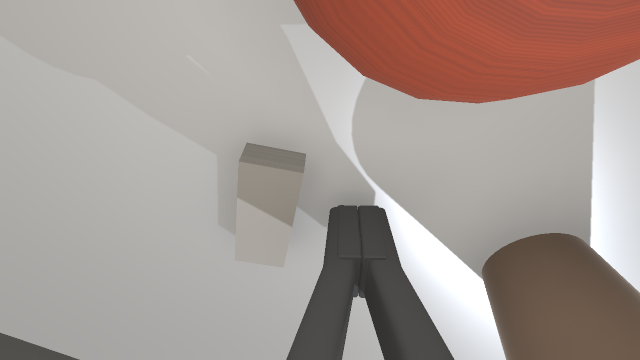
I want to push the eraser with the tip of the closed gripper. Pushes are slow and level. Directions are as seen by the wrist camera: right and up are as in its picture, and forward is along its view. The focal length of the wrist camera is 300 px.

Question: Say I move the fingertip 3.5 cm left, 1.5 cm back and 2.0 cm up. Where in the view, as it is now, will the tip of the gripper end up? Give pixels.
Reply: (267, 178)

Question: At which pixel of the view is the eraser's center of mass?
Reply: (267, 211)

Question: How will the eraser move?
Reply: It slides, and turns counterclockwise by about 25° (seen from above).

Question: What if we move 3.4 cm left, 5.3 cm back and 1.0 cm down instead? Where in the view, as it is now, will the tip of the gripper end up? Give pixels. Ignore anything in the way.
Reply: (243, 303)
